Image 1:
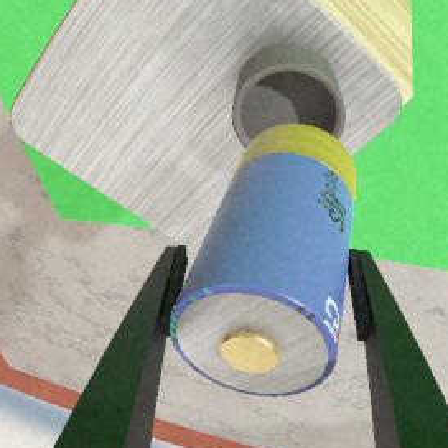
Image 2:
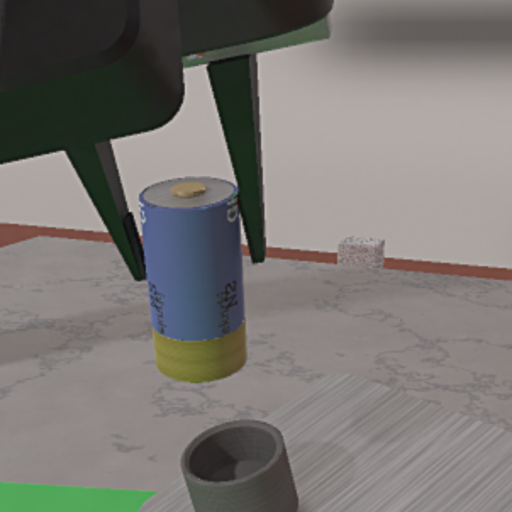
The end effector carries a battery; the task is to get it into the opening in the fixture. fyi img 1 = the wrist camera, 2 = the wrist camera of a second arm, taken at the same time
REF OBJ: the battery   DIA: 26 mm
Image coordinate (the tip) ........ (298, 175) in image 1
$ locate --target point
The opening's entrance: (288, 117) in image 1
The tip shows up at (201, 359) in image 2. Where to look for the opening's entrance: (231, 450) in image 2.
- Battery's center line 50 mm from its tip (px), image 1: (250, 349)
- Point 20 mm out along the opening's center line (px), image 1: (290, 150)
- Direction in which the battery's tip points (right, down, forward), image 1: [0.20, -0.72, 0.66]
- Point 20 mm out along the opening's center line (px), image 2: (215, 394)
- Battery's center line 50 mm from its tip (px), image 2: (188, 192)
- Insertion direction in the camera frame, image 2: [0.23, 0.88, 0.42]
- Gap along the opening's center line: 32.0 mm
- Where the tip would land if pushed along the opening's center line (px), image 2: (227, 450)
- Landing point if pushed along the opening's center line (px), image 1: (293, 118)

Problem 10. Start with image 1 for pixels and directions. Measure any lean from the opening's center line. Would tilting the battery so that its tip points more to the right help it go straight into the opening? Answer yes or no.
no

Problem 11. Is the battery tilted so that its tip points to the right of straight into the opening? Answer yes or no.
yes

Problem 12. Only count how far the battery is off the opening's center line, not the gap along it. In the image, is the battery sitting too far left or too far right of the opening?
Right

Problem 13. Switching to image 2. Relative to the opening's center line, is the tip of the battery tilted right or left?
Left

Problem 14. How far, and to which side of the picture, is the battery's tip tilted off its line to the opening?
10° to the left
